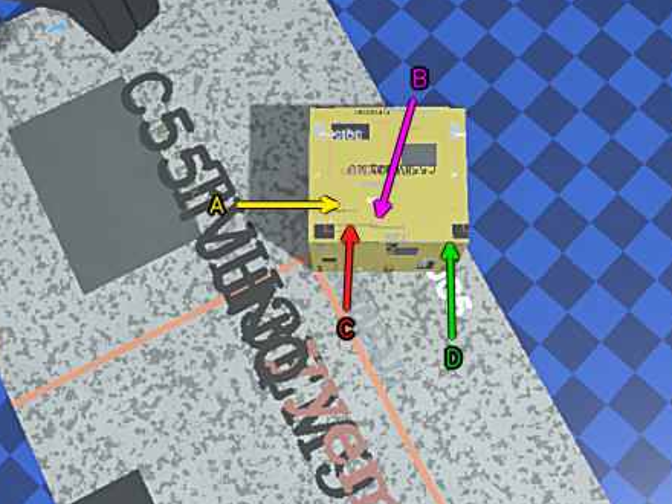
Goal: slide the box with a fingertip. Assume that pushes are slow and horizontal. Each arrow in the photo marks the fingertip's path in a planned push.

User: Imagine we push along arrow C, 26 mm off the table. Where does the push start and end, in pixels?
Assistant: From [346, 308] to [350, 228]

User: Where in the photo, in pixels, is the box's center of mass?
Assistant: [385, 193]

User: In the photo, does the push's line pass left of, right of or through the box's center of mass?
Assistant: Left of it

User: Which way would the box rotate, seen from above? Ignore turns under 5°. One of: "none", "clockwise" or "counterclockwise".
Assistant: clockwise
